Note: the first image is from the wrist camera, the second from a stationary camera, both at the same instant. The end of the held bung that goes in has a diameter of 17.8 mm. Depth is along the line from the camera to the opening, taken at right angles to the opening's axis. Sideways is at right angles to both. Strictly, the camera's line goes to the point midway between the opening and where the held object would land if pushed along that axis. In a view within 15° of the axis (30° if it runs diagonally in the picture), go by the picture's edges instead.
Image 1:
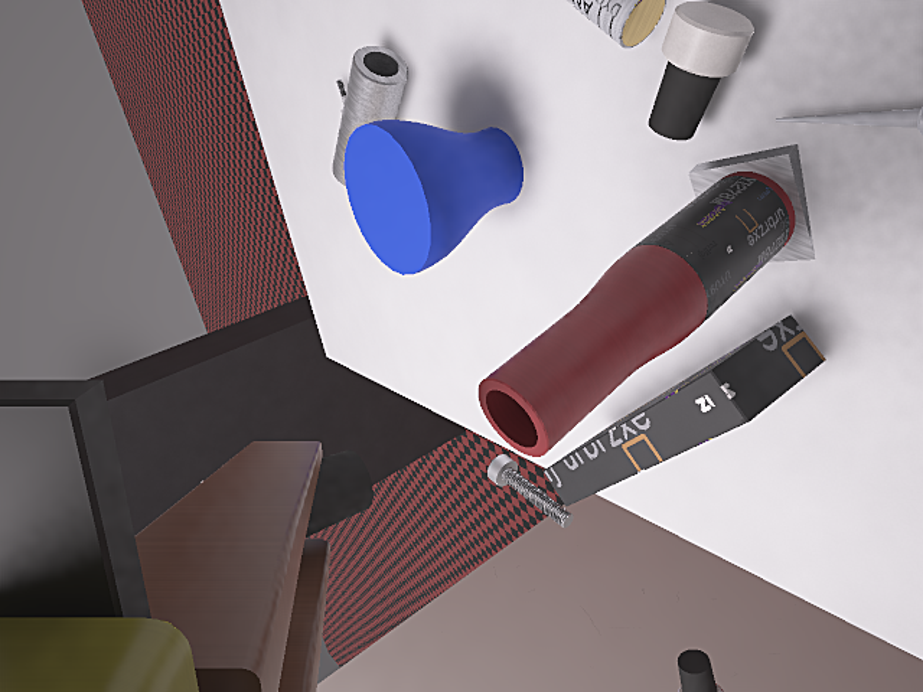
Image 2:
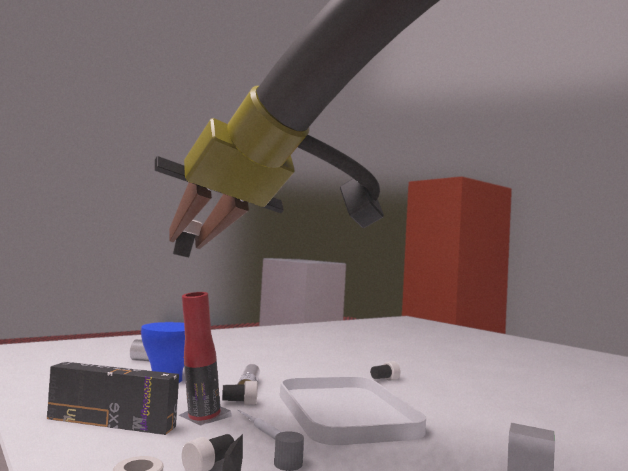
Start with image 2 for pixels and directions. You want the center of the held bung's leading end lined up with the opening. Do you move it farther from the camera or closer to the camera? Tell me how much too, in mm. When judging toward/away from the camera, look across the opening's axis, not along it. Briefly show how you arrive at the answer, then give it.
Image 2: tip at (181, 255), opening at (195, 294)
Image 1: tip at (356, 479), opening at (511, 419)
Let g be the gap along the axis, d the offset away from image 2's camera, and s the offset to the right in image 2
s ≈ -10.5 mm
In image 2 it looks 40.7 mm out along the axis: 0.98 g + 0.2 d = 40.7
In image 1 it looks -14.4 mm across the axis (down is positive): -0.9 d - 0.43 s = -14.4
Solving: g = 37.2 mm, d = 21.0 mm
=> 21.0 mm closer
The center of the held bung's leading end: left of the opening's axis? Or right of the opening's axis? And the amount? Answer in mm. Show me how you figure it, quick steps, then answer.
Tip at (181, 255), opening at (195, 294)
Gap along the axis ≈ 37.2 mm
Pushed straight in, it lands at (183, 291)
Its miss has a component of 10.8 px left
Scale that way ≈ 1.03 px/mm
Offset = 10.8 / 1.03 = 10.5 mm
=> 10.5 mm left
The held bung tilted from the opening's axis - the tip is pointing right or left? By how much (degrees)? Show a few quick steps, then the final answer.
Tip at (181, 255)
30 mm back along its center line: (188, 227)
If it were straight, that would be at (178, 226)
The difference has a component of 9.7 px right
At about 1.01 px/mm, that's 9.7 / 1.01 = 9.6 mm
Its back end leans asin(9.6 / 30) = 19° that way, so its tip points left
=> 19° left
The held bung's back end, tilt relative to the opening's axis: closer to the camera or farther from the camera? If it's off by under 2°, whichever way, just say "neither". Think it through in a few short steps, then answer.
If it were straight, the held bung would be seen about 83° from end-on
It's seen about 91° from end-on
Its back end leans 91 - 83 = 8° farther from the camera, so its tip points closer to the camera
=> Farther
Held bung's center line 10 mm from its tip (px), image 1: (322, 492)
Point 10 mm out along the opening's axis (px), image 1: (484, 441)
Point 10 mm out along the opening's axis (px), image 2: (194, 284)
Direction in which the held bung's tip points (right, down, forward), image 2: [-0.22, 0.97, -0.13]
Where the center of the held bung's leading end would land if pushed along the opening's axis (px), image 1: (457, 399)
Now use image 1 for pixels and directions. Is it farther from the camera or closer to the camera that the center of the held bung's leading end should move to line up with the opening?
Closer
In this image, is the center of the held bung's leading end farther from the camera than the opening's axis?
Yes
